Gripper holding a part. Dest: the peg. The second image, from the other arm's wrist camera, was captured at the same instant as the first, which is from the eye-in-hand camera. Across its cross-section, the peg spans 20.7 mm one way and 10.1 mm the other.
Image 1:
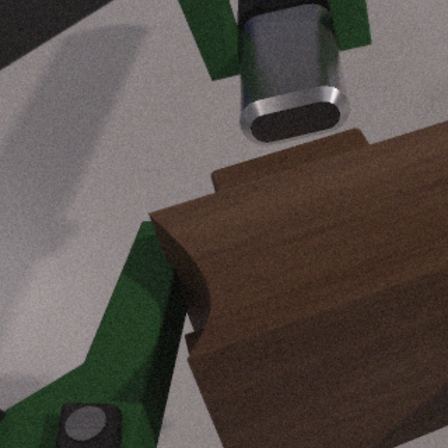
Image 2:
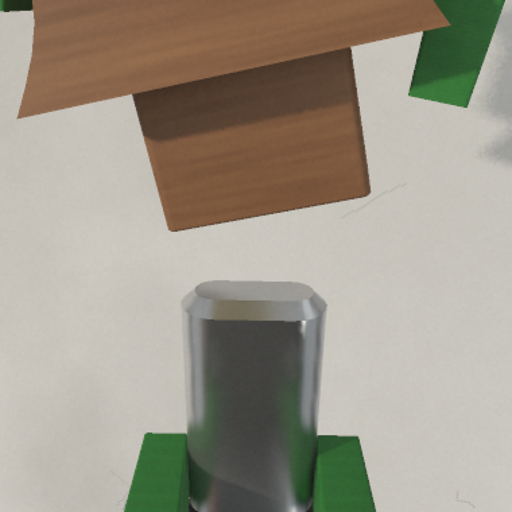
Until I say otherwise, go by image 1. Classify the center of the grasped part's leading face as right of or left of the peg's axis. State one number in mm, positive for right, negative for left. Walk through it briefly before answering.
Leading end at (293, 182), peg at (295, 122)
Gap along the axis ≈ 11.1 mm
Pushed straight on, it lands at (290, 147)
Its miss has a component of 7.0 px left
Scale that way ≈ 5.44 px/mm
Offset = 7.0 / 5.44 = 1.3 mm
Final answer: -1.3
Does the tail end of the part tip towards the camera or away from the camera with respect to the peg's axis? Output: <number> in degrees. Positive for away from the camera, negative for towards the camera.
5
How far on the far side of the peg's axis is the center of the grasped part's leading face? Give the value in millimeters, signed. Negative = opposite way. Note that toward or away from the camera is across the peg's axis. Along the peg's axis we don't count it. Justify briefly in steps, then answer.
Image 1: leading end at (293, 182), peg at (295, 122)
Image 2: leading end at (272, 200), peg at (254, 290)
Let g be the gap along the axis, d the offset away from image 1's camera, and s the offset to the right in image 1
s ≈ -1.3 mm
In image 1 it looks 10.5 mm out along the axis: 0.53 g + 0.85 d + 0.01 s = 10.5
In image 2 it looks 12.3 mm out along the axis: 0.9 g + 0.43 d + 0.08 s = 12.3
Solving: g = 11.2 mm, d = 5.4 mm
Final answer: 5.4
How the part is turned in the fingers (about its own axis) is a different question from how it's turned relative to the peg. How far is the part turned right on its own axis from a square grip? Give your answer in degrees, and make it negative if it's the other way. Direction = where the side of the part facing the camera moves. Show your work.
Across its leading end, its midline runs from (219, 205) to (364, 160)
Square in the fingers, that would run from (217, 198) to (364, 167)
So it's rolled about 7° left
Final answer: -7
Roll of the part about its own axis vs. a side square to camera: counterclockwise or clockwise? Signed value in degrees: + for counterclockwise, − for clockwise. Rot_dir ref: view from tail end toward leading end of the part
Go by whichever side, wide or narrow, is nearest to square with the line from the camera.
-10
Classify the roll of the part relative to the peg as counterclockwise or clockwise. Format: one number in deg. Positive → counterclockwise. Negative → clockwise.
-5
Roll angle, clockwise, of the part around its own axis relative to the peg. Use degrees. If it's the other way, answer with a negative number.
5
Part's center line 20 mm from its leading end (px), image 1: (330, 259)
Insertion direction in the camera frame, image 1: [-0.13, -0.60, 0.79]
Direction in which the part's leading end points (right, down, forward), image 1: [-0.37, -0.63, 0.68]
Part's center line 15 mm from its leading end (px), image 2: (249, 84)
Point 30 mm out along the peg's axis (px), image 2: (258, 58)
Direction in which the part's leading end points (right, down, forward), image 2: [0.20, 0.87, 0.46]
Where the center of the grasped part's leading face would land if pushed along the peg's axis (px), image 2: (270, 275)
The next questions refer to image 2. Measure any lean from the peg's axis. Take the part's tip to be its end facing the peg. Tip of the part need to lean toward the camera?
No
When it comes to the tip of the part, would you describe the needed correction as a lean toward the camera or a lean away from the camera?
Away
